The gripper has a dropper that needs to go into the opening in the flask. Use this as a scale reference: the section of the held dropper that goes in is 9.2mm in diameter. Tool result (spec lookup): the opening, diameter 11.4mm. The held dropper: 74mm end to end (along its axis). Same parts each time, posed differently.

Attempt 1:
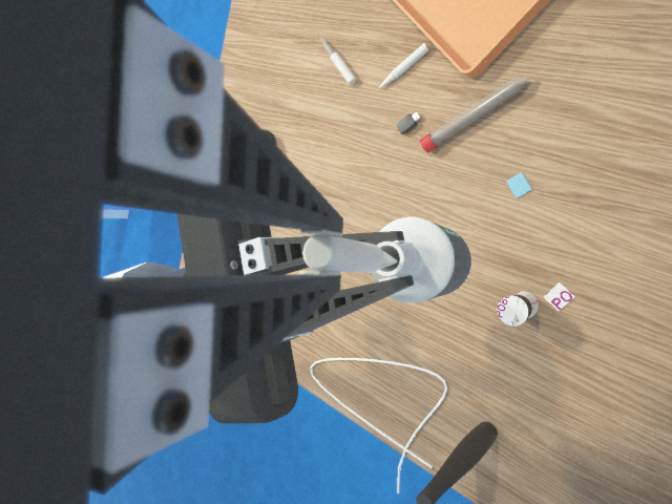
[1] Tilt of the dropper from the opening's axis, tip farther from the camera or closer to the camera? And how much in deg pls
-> 0°

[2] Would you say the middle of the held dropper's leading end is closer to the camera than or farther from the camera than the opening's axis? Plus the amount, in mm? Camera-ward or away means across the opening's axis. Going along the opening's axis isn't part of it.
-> closer, 4.0 mm

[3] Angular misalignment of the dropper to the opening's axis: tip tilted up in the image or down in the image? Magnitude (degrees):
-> down, 1°
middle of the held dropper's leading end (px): [395, 261]
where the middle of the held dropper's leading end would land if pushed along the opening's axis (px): [396, 261]
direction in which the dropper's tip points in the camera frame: [0.40, 0.05, 0.92]

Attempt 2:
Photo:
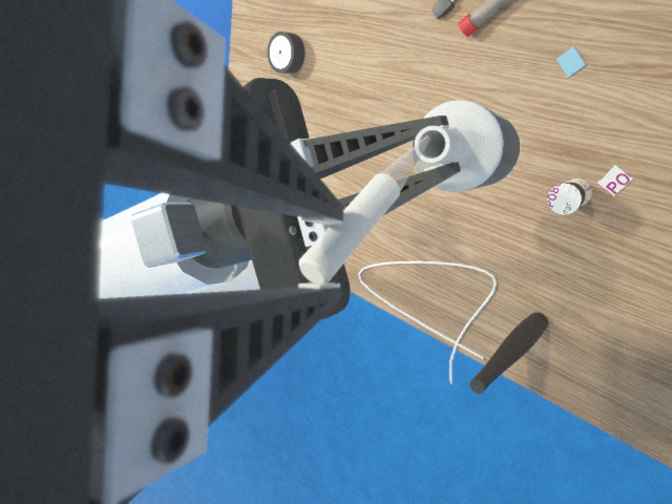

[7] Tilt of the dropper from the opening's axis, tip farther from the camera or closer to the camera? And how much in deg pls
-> closer, 7°

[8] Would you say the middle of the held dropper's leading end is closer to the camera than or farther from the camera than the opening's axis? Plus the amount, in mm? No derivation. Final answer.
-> closer, 4.2 mm

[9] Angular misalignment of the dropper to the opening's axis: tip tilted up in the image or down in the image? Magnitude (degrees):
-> up, 34°
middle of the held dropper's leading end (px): [428, 138]
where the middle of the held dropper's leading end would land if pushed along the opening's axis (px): [442, 140]
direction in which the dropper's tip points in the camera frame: [0.55, -0.65, 0.53]

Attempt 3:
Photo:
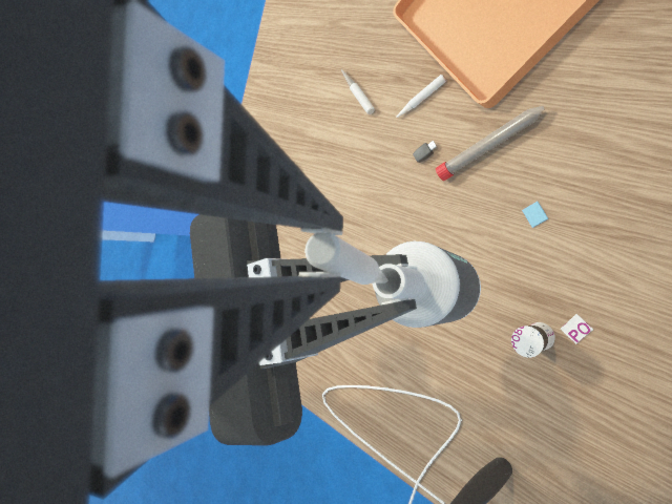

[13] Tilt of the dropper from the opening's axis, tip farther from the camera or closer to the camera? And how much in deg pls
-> farther, 6°

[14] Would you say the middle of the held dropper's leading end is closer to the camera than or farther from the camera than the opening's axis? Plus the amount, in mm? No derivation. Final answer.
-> 0.0 mm

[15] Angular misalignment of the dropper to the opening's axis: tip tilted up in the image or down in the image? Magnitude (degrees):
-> down, 5°
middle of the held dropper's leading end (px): [385, 280]
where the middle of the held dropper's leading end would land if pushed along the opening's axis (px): [388, 280]
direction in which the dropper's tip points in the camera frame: [0.34, 0.17, 0.93]

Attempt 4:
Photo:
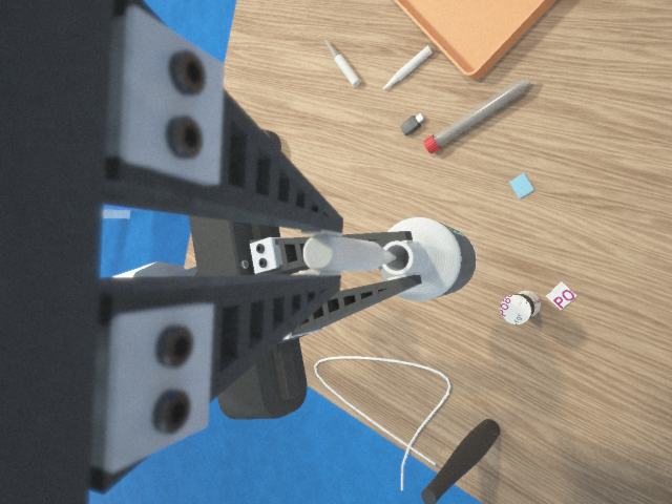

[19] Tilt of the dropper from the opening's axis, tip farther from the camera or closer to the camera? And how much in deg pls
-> 0°

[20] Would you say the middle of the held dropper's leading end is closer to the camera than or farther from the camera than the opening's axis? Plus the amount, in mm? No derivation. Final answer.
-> closer, 1.7 mm

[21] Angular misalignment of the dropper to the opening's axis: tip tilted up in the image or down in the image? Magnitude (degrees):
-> 0°
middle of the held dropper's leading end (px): [394, 257]
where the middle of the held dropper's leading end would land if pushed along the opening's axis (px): [400, 257]
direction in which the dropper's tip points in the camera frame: [0.40, 0.03, 0.92]

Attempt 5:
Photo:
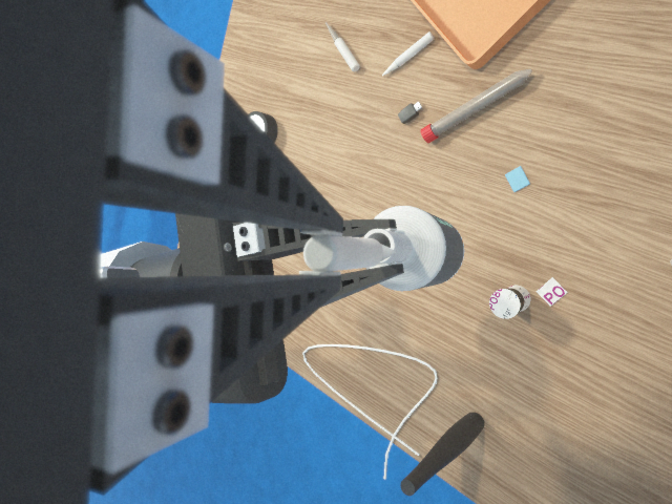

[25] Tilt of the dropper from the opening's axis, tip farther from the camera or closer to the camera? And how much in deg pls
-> 0°

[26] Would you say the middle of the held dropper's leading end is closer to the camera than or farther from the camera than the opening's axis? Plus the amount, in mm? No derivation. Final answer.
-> closer, 7.6 mm

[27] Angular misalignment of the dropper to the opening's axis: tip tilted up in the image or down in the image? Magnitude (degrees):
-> up, 1°
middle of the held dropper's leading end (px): [393, 252]
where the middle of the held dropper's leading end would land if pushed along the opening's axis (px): [394, 252]
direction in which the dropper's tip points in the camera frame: [0.39, 0.00, 0.92]

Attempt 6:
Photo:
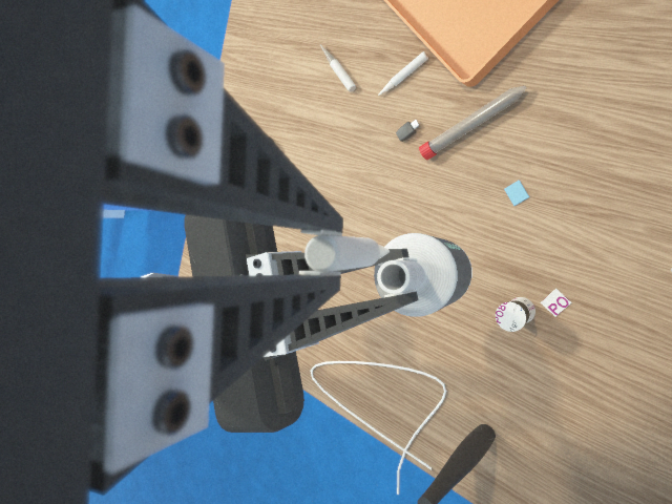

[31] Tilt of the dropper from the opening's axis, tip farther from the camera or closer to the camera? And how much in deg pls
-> farther, 2°

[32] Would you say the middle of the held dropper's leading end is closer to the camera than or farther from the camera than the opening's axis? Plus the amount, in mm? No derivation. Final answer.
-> closer, 0.4 mm

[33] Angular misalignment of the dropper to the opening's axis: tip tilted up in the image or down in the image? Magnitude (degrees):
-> up, 2°
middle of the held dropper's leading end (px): [387, 251]
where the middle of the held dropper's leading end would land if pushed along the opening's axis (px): [393, 251]
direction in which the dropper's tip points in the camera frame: [0.35, -0.01, 0.94]

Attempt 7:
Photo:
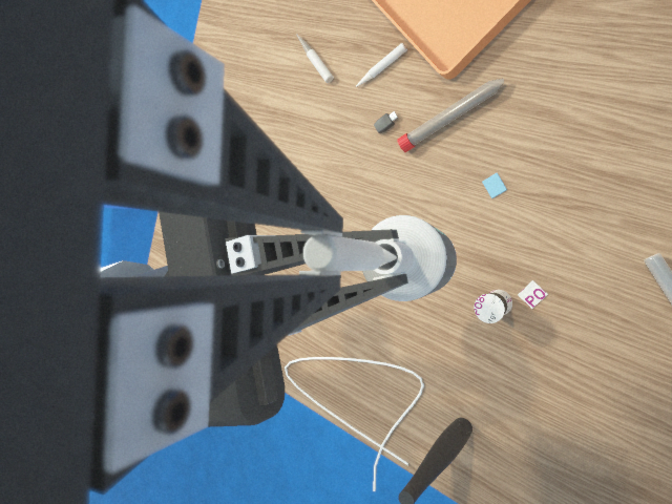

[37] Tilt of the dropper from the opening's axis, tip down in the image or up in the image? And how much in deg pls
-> 0°

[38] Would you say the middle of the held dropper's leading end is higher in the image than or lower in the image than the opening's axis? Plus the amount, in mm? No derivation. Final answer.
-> lower, 0.3 mm

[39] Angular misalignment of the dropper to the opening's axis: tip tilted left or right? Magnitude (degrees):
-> right, 4°
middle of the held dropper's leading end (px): [394, 257]
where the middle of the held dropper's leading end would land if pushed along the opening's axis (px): [394, 257]
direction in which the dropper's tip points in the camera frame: [0.40, 0.03, 0.92]
